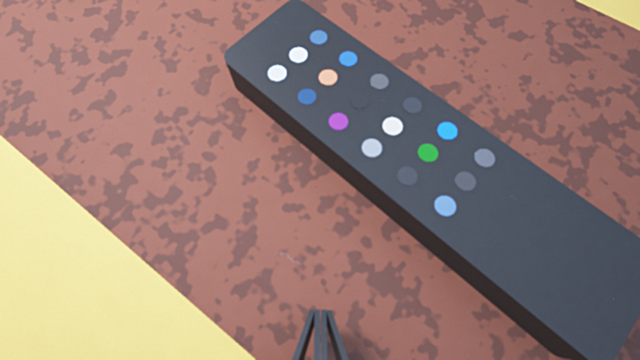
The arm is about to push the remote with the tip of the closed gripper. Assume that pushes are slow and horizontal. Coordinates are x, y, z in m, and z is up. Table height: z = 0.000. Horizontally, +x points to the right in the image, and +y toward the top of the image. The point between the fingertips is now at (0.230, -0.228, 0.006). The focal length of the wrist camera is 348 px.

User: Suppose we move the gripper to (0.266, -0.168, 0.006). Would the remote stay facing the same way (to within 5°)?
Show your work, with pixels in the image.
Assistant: The push goes from (320, 316) to (410, 152).
In the image, it goes mostly up.
The center of mass is at (412, 156).
The push's line passes through the center of mass.
Pushing up, through the center of mass, slides it with almost no turn.
Answer: Yes
